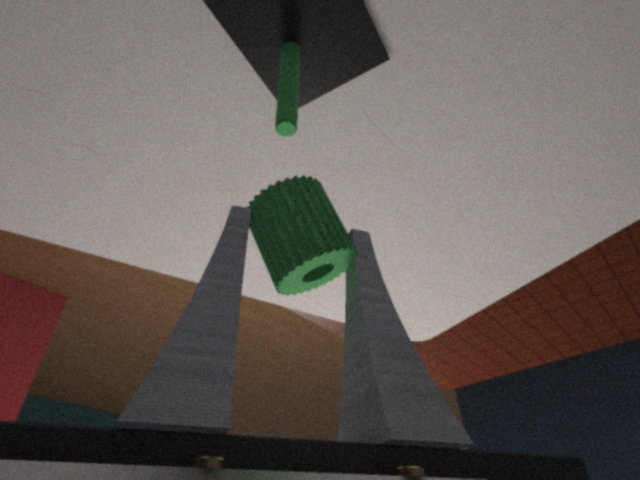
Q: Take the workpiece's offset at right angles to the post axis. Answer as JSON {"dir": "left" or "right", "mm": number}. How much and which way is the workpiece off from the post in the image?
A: {"dir": "right", "mm": 1}
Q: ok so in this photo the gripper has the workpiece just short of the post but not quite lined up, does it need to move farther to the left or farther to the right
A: farther to the left
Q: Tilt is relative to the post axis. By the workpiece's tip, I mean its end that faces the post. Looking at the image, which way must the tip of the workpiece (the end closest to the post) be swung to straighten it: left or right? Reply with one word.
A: right
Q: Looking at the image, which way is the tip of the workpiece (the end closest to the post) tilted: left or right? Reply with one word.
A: left
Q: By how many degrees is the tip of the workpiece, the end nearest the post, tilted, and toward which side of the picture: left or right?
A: 25° to the left
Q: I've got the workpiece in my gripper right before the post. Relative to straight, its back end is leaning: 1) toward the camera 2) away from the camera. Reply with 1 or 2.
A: 2
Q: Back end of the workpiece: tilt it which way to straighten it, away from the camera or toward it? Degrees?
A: Toward the camera, 11°
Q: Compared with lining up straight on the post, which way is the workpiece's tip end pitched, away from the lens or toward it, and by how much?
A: Toward the lens, 11°
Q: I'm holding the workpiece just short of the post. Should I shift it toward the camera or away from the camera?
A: I should shift it away from the camera.
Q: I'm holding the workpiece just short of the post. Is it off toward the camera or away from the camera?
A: It's off toward the camera.
